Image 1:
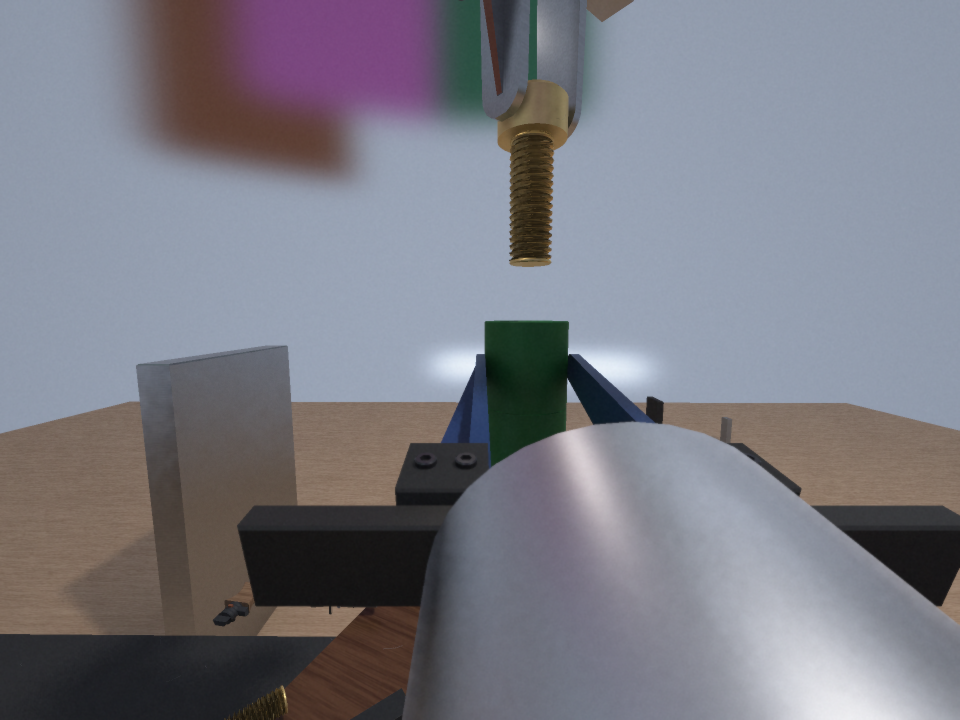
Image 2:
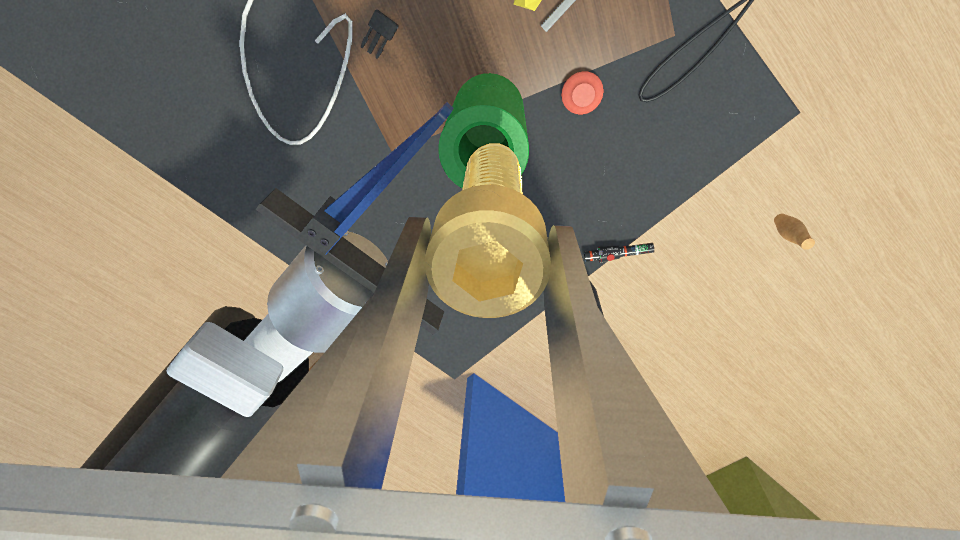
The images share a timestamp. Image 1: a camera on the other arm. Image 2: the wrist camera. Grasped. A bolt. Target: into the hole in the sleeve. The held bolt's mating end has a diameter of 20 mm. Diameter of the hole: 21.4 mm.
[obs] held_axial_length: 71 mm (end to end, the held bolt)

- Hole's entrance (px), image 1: (526, 321)
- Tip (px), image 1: (530, 264)
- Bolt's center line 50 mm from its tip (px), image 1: (531, 149)
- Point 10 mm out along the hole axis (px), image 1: (526, 299)
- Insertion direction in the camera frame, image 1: [0.00, 0.99, 0.12]
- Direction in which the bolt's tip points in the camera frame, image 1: [0.00, 0.99, 0.12]
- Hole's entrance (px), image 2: (483, 152)
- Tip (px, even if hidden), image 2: (493, 168)
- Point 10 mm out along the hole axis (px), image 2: (482, 160)
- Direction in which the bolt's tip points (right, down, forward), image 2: [0.05, -0.53, 0.85]
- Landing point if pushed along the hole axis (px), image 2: (495, 147)
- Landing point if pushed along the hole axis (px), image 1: (529, 320)
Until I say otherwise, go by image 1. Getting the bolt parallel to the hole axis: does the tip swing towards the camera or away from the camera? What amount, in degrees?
0°
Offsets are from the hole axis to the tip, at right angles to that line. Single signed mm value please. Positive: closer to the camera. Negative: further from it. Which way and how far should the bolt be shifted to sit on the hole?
5.1
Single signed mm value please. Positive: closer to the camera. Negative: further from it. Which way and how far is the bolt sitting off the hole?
-5.1
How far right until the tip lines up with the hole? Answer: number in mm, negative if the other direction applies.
-1.4
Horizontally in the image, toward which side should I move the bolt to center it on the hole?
The left.
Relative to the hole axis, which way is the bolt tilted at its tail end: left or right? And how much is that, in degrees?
0°
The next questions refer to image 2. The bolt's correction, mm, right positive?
-4.6 mm
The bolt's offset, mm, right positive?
4.6 mm
